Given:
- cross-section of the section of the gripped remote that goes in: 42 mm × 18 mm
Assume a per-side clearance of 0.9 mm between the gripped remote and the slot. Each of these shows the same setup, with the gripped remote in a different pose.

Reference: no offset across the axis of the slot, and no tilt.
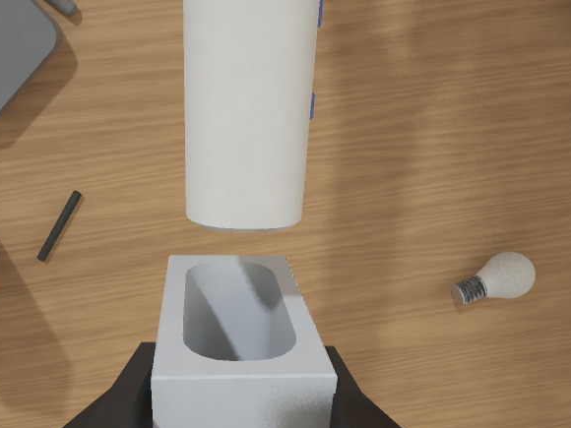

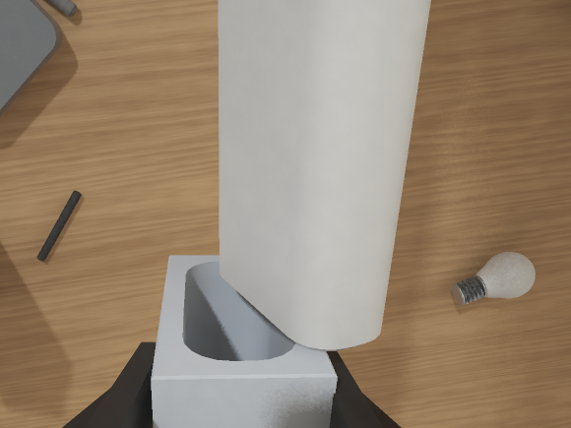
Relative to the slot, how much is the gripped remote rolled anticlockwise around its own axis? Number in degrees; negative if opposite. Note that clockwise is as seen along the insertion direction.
21.5
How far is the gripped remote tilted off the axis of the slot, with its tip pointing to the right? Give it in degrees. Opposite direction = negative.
1.0
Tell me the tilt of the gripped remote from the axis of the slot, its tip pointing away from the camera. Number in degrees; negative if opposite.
0.7
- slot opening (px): [234, 301]
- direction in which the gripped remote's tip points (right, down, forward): [-0.01, 0.90, 0.43]

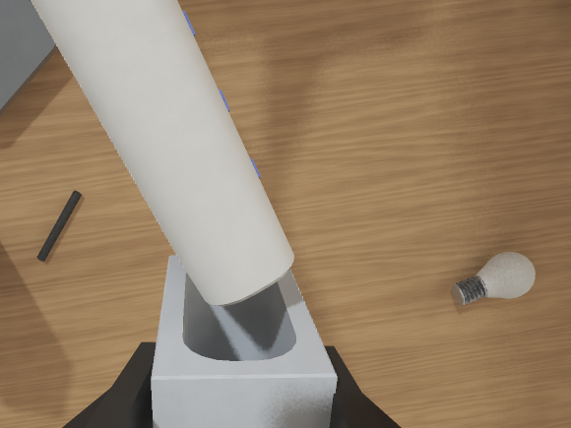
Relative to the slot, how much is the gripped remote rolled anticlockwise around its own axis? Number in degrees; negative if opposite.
12.8
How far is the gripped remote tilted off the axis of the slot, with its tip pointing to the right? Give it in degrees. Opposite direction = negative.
27.2
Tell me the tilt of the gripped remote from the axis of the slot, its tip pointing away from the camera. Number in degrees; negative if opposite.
1.9
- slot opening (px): [234, 301]
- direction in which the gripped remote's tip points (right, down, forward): [0.43, 0.81, 0.41]

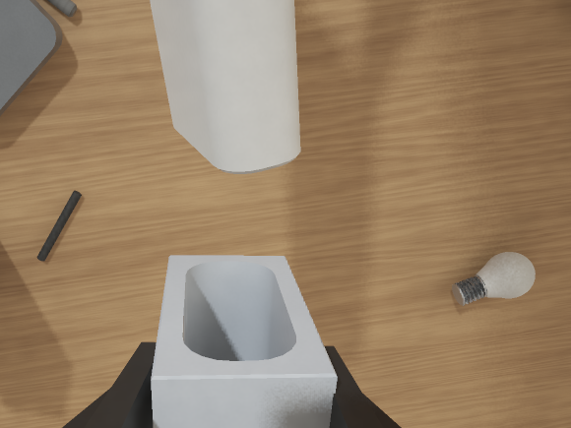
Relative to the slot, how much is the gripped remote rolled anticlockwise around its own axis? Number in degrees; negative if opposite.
17.4
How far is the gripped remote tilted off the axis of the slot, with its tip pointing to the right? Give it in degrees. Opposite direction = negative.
8.2
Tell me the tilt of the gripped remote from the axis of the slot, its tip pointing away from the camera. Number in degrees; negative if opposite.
11.4
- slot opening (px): [234, 301]
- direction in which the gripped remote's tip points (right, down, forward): [0.11, 0.80, 0.59]

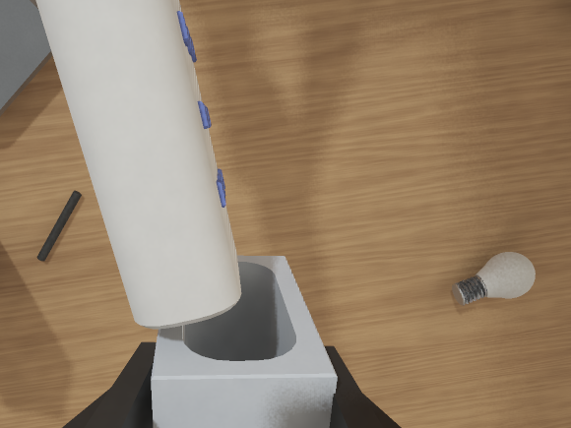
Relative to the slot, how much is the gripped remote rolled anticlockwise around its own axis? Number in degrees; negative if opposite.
-1.7
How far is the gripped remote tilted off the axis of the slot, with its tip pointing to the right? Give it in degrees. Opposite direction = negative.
13.9
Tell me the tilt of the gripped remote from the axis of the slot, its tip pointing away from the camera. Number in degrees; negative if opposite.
-6.6
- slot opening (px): [234, 301]
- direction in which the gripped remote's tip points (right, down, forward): [0.22, 0.92, 0.32]

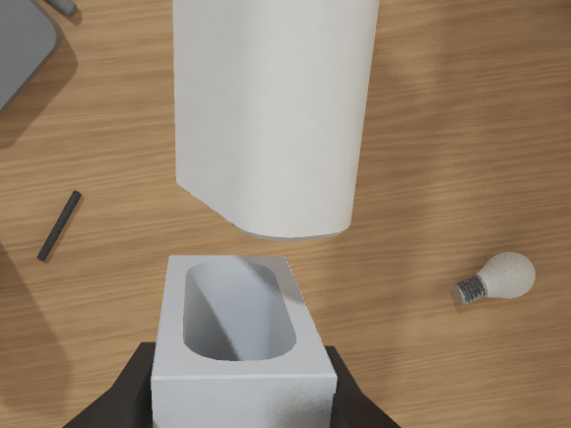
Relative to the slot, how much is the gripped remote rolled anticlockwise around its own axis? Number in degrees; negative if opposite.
19.7
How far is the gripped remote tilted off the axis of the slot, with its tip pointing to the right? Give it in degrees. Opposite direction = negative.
-0.1
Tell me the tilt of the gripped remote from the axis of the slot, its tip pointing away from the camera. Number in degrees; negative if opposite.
0.1
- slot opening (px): [234, 301]
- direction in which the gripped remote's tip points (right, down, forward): [-0.03, 0.91, 0.42]
